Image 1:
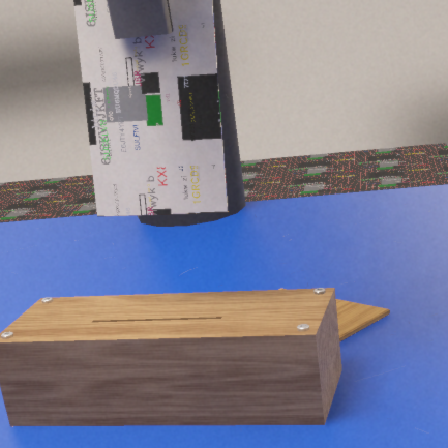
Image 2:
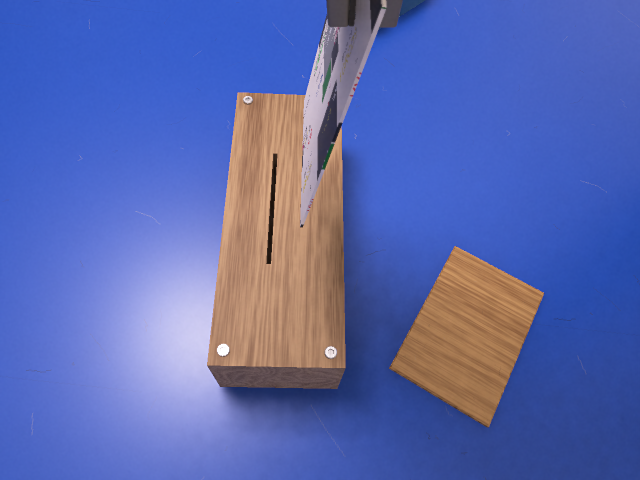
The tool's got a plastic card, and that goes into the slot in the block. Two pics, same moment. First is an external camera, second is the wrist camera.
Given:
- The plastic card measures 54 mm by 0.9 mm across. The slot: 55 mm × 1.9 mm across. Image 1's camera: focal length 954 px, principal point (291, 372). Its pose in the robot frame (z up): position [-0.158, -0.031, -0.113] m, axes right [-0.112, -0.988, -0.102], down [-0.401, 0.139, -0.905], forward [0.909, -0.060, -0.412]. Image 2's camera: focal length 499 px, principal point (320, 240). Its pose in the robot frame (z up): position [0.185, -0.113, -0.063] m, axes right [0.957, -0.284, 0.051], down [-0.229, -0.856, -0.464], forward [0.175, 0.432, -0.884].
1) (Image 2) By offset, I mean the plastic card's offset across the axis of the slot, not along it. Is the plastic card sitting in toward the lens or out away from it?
in

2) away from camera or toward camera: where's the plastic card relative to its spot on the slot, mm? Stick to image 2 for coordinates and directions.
toward camera, 5.8 mm

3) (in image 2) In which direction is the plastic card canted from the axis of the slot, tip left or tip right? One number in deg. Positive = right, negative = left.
-9

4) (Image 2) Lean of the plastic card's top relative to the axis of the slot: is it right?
Yes

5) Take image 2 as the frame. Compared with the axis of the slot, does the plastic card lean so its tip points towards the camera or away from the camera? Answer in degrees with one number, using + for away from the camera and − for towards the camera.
+1

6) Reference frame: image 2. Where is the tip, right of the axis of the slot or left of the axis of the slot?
Right

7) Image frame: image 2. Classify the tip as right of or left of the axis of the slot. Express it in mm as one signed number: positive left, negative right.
-12.3
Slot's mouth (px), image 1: (155, 319)
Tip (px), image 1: (161, 214)
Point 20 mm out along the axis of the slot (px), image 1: (147, 272)
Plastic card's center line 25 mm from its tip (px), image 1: (155, 150)
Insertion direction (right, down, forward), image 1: [0.10, 0.91, 0.41]
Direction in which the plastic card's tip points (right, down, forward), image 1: [0.06, 0.96, 0.27]
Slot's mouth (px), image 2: (272, 205)
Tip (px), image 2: (303, 160)
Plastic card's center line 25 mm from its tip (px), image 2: (317, 113)
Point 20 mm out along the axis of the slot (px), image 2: (270, 178)
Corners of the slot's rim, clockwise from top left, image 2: (273, 154), (277, 154), (271, 263), (266, 262)
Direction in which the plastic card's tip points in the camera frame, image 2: [-0.21, 0.44, 0.87]
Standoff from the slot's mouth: 39.5 mm
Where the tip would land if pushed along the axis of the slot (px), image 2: (301, 216)
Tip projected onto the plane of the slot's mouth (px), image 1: (177, 307)

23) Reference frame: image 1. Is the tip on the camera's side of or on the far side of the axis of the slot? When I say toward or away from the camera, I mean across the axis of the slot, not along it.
Far side

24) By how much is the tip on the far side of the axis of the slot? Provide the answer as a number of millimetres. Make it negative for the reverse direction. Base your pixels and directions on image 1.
+10.0
